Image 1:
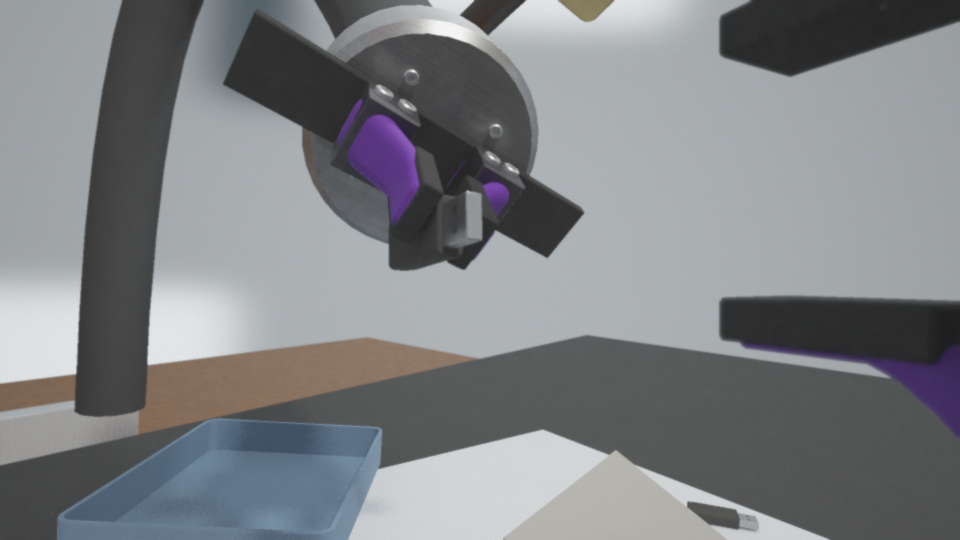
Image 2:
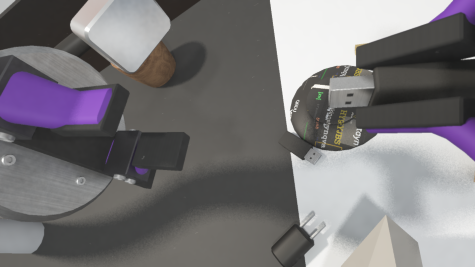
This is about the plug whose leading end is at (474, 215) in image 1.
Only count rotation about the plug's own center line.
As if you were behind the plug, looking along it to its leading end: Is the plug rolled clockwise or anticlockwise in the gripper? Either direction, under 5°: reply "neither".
clockwise

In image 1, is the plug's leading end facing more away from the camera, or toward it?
toward
